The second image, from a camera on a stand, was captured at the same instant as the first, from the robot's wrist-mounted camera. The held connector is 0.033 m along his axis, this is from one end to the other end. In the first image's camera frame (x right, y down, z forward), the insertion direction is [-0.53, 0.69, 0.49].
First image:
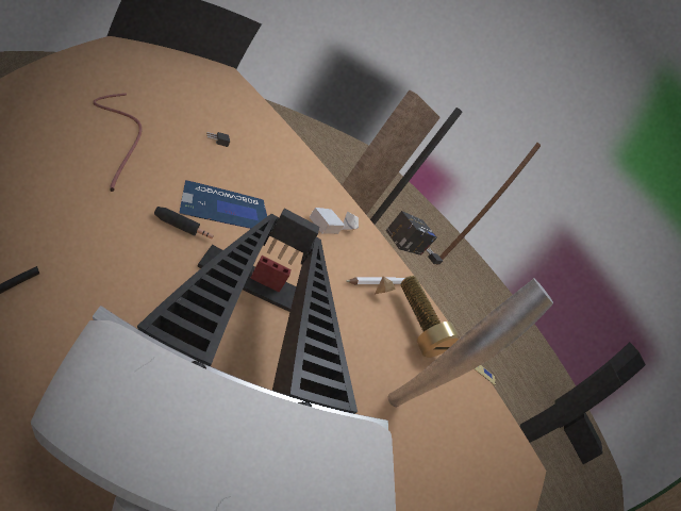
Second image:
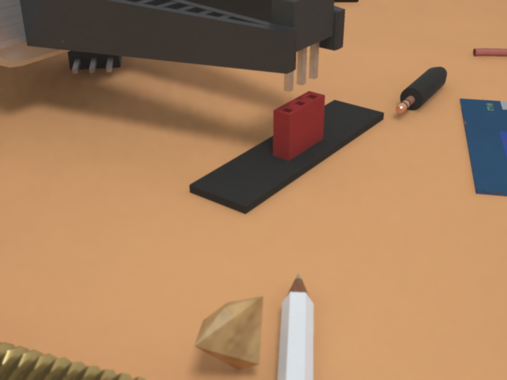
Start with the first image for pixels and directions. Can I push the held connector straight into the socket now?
Yes. It's lined up and straight, so push it straight in.

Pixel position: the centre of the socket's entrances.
[275, 265]

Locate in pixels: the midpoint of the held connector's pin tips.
[279, 258]

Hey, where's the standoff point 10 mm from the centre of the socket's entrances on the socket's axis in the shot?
[281, 255]

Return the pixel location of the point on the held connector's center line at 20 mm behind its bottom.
[291, 235]

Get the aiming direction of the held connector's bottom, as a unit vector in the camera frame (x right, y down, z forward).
[-0.52, 0.69, 0.50]

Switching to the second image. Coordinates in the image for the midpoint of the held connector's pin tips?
[301, 83]

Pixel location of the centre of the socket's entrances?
[299, 102]

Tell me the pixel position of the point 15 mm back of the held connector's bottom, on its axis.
[302, 43]

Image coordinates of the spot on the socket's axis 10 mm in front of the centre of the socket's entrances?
[300, 76]

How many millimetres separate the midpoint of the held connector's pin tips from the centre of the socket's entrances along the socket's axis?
7.1 mm

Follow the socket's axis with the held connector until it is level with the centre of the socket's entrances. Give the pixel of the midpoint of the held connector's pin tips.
[300, 102]

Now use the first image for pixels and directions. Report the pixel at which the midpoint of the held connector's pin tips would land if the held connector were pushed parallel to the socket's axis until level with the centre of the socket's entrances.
[275, 265]

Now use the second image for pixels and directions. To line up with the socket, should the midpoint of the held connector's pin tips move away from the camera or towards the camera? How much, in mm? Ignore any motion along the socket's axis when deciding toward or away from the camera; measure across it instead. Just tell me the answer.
0.2 mm towards

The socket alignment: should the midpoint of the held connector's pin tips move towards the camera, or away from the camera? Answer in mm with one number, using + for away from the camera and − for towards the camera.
-0.2
